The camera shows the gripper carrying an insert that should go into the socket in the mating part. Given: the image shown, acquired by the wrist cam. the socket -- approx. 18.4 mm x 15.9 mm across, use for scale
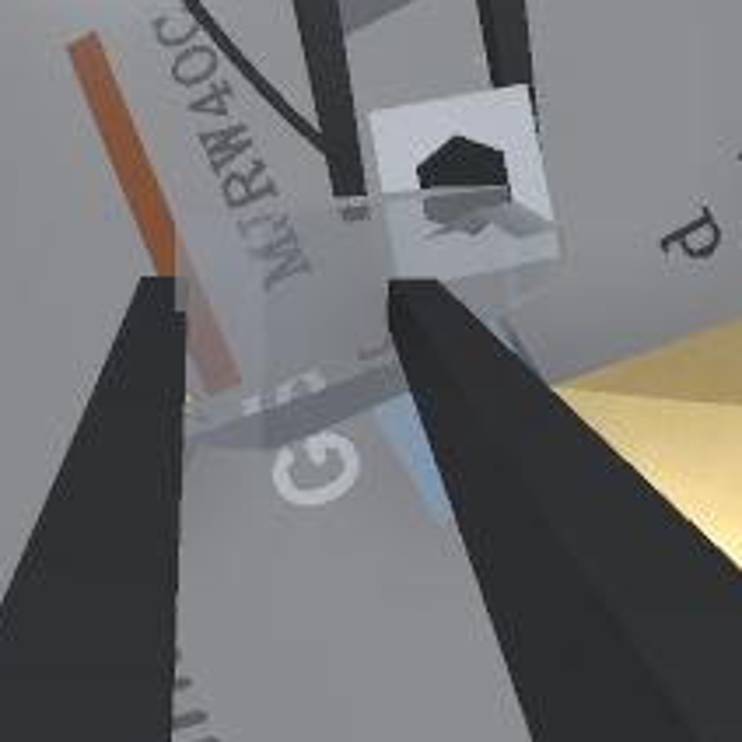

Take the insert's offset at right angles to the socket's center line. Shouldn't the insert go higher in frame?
Yes
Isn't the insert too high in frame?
No
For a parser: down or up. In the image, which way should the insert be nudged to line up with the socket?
up
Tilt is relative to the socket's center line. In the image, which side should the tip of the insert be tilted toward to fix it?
Left
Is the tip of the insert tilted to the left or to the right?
The tip is tilted to the right.
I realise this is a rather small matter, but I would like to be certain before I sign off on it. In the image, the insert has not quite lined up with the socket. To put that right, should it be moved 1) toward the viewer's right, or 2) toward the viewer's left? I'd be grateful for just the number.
2
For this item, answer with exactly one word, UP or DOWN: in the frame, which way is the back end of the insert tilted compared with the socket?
DOWN
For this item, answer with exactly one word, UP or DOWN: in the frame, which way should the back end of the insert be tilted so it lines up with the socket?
UP
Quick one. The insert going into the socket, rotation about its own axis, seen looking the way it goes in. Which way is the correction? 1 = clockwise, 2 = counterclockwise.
2
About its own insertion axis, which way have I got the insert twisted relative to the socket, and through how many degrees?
Clockwise, through 11 degrees.
